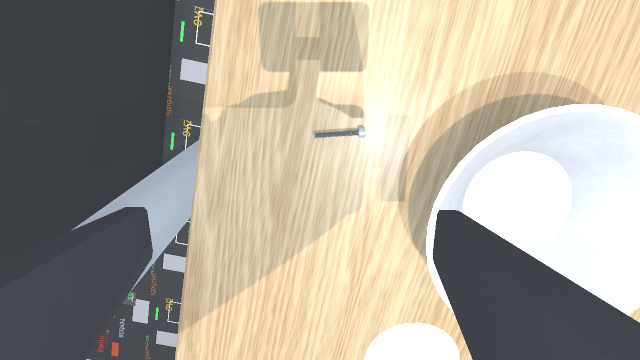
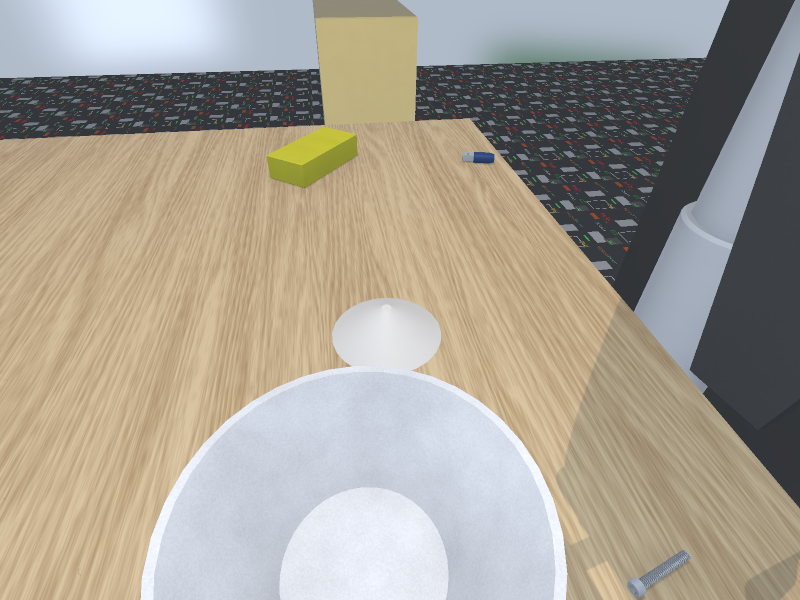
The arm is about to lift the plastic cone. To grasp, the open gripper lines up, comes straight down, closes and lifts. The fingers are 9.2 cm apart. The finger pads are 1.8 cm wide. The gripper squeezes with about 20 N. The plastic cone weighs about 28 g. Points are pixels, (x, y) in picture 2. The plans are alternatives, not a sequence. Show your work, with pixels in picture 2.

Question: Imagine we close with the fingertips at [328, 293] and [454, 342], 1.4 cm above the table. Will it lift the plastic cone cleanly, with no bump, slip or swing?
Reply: Way in: clear.
The fingers overlap it by 0.8 cm from their tips.
They meet a corner or a slope.
That's too steep for friction to hold.
Answer: No

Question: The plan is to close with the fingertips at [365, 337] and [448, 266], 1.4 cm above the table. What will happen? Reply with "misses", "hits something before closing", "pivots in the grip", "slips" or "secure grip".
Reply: Way in: clear.
The fingers overlap it by 0.8 cm from their tips.
They meet a corner or a slope.
That's too steep for friction to hold.
Answer: slips
